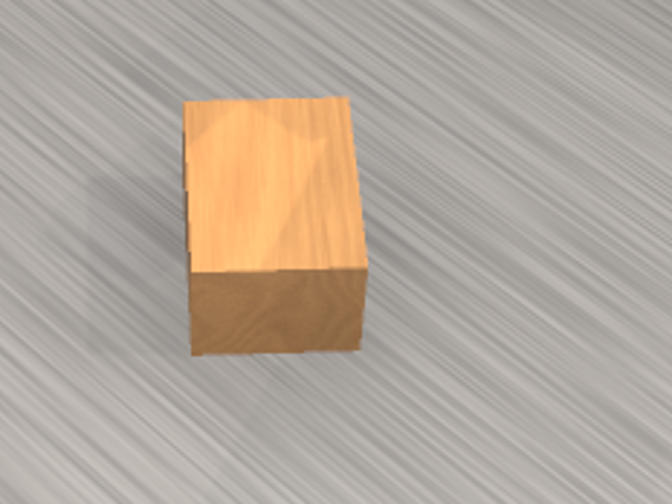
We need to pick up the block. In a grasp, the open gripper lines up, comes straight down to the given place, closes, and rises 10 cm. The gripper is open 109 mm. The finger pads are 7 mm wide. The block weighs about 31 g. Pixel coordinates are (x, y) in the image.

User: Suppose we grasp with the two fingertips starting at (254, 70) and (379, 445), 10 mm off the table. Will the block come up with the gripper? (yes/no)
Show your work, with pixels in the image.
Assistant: Way in: clear.
The fingers overlap it by 19 mm from their tips.
Width at the pads: 49 mm
Once gripped, the pads press on it about 10° from head-on.
Weight: about 31 g
Center of mass: (270, 224), 9 mm horizontally from the middle of where it's gripped
The pads can hold that.
Answer: yes
